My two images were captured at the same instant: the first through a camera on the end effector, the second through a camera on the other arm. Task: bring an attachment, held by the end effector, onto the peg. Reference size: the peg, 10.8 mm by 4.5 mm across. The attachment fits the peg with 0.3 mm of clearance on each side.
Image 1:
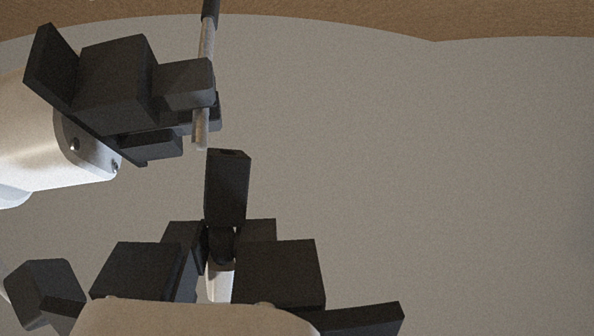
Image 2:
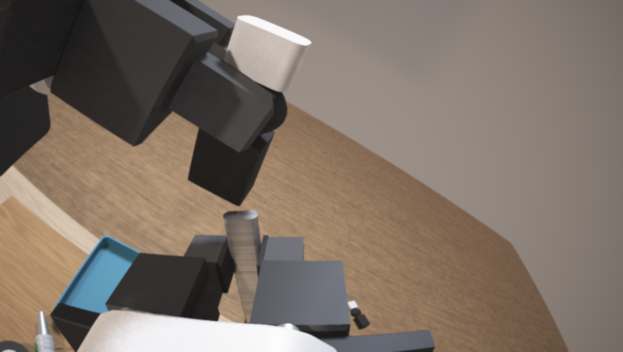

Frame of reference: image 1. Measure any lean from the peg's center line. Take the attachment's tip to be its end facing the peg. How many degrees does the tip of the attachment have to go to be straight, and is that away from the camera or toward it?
24°, away from the camera
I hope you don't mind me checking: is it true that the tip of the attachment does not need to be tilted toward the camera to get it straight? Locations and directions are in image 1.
Yes
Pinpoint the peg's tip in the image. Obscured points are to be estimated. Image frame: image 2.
(240,215)
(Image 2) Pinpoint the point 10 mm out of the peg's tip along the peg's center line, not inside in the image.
(236,186)
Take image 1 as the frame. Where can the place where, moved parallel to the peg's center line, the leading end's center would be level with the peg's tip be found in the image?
(227,138)
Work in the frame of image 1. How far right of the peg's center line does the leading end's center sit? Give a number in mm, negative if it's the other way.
9.9
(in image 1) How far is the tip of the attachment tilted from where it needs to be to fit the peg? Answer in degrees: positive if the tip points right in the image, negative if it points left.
+4°
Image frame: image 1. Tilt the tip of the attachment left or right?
Left
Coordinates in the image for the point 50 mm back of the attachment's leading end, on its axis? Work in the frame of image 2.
(271,37)
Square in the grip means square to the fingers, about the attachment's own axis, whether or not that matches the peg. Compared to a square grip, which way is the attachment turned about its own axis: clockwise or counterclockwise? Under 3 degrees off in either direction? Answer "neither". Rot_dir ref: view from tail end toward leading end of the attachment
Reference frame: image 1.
Clockwise
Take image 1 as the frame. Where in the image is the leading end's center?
(227,152)
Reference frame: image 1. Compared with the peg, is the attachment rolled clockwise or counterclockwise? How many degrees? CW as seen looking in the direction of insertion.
Clockwise, 17 degrees
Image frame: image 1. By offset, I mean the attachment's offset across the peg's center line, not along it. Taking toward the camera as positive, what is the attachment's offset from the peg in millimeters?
9.5 mm
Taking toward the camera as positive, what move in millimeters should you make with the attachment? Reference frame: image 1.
-9.5 mm
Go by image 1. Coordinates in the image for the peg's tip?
(199,146)
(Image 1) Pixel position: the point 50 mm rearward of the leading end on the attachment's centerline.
(219,283)
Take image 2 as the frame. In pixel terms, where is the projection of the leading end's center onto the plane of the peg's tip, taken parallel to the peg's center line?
(222,195)
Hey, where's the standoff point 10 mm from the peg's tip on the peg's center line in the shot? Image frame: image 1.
(199,173)
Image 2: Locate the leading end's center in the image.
(221,182)
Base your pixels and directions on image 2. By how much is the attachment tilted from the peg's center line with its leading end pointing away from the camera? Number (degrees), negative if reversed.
14
